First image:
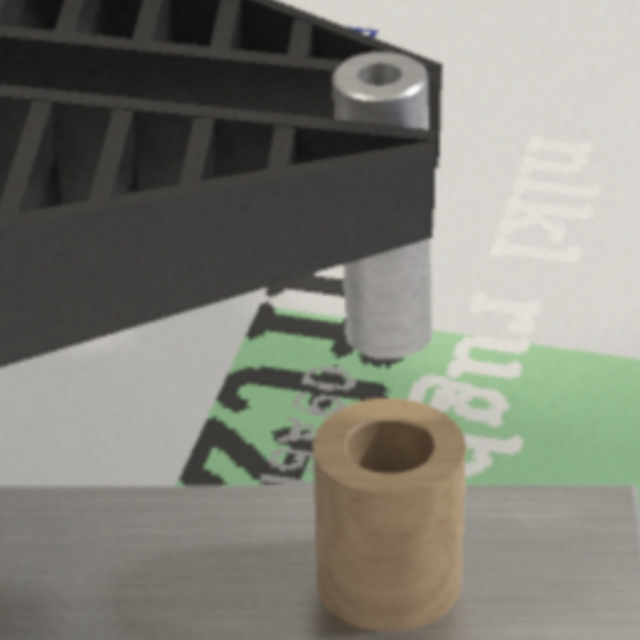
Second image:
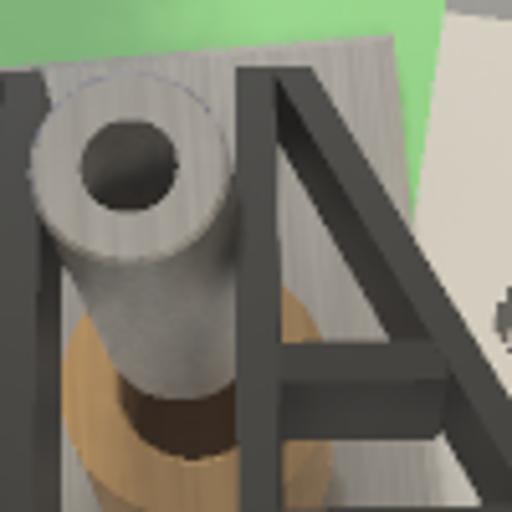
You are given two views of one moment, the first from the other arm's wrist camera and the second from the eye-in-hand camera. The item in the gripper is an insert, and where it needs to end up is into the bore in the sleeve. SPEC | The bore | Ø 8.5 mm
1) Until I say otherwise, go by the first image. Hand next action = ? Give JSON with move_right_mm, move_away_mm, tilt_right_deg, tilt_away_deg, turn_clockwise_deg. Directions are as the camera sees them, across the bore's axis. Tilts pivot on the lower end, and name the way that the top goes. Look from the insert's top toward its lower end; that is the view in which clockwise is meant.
{"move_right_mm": 0.0, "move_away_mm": 0.1, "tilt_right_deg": 2, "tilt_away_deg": -1, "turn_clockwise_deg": 0}
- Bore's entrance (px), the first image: [389, 445]
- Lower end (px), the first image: [389, 333]
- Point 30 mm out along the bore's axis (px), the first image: [390, 183]
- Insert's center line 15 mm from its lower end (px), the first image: [384, 196]
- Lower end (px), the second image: [181, 320]
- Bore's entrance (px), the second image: [195, 384]
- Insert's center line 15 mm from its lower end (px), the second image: [155, 244]
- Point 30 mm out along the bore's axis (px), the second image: [158, 221]
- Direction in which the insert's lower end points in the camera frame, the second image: [0.03, 0.25, 0.97]
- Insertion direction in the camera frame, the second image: [0.01, 0.29, 0.96]
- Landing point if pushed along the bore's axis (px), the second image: [196, 384]
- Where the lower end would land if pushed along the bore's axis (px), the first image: [389, 445]

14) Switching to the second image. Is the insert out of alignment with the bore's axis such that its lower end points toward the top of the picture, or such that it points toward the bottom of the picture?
Up

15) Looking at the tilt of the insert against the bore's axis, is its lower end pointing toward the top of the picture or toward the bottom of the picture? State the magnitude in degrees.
Up, 2°
